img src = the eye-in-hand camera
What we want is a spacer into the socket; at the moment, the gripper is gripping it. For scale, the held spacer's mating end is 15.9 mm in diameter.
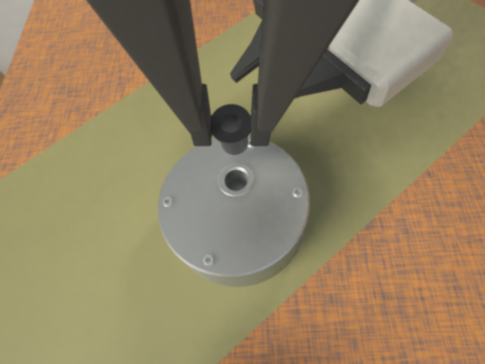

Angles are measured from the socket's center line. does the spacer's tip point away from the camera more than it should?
yes
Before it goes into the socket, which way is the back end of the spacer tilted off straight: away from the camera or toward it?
The back end is tilted 11° toward the camera.
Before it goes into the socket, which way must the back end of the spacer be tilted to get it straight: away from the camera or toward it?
The back end must be tilted 11° away from the camera.
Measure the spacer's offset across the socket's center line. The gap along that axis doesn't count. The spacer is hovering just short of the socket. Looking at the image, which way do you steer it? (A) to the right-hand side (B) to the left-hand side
B
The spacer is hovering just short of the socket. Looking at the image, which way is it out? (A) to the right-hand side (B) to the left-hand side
A
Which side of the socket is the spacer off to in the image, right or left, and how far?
Right, 4.9 mm
